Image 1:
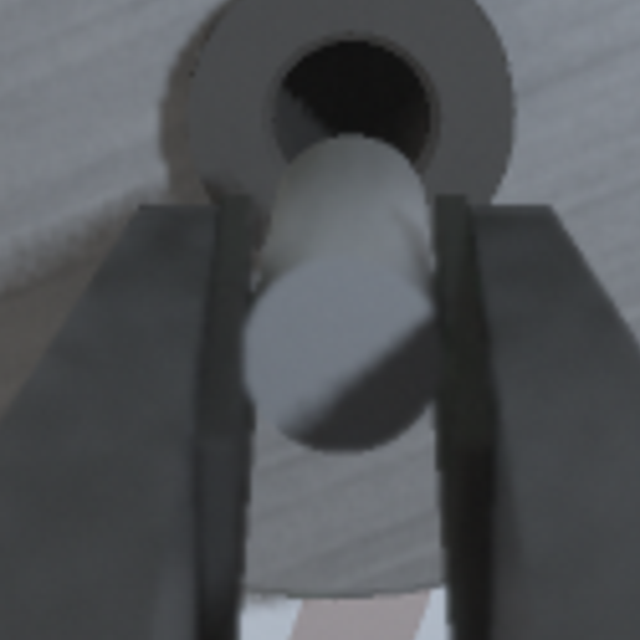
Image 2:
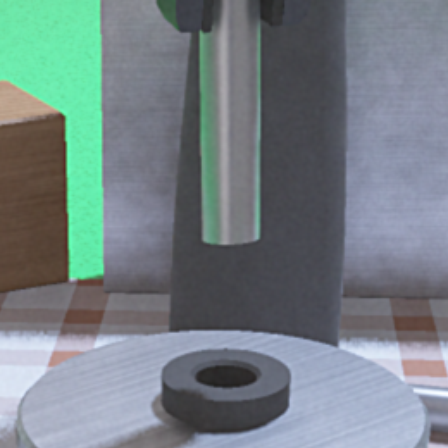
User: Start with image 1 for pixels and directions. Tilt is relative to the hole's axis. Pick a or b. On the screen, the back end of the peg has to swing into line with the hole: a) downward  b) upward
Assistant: a
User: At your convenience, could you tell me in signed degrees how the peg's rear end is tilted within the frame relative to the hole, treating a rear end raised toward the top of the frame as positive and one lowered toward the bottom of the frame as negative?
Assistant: +7°
